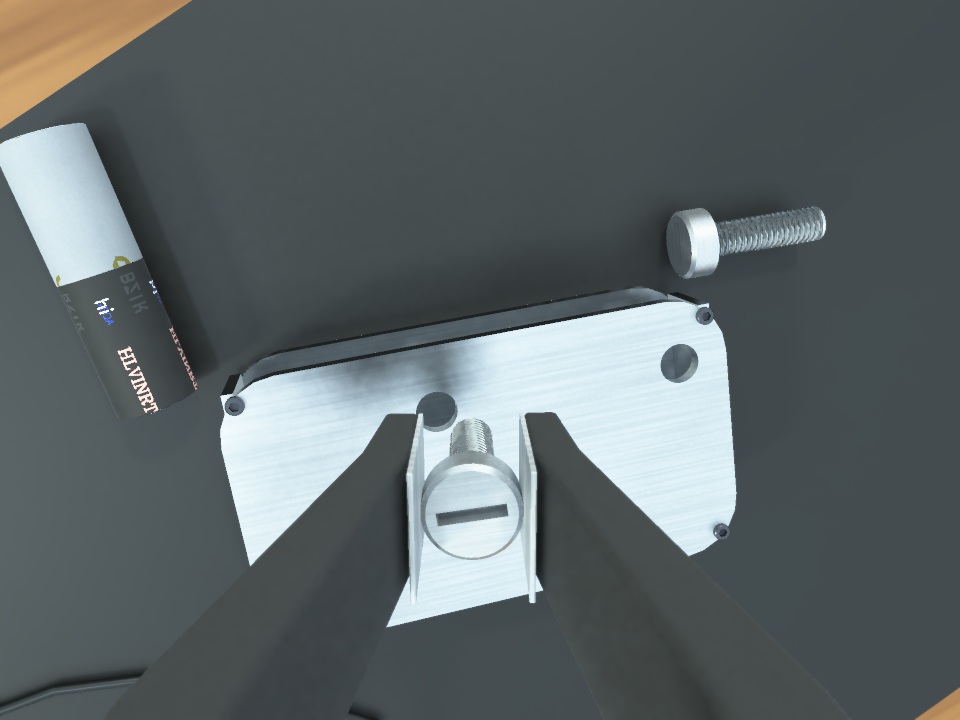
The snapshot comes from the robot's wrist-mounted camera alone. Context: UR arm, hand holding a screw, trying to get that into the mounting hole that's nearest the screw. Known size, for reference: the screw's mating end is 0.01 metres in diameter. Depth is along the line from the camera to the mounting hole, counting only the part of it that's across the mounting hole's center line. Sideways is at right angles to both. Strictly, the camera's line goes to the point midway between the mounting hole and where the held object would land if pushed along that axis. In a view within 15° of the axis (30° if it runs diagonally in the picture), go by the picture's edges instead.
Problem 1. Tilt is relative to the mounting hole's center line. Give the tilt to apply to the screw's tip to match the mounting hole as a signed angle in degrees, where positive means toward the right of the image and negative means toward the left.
-9°

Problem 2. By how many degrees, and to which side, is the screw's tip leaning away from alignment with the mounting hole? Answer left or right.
9 degrees, right

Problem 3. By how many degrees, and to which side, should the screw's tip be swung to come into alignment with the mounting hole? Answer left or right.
9 degrees, left

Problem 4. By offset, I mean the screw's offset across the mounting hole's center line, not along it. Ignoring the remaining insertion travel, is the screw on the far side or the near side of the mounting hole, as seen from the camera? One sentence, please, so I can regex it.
It is on the far side.

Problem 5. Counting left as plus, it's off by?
-4.8 mm
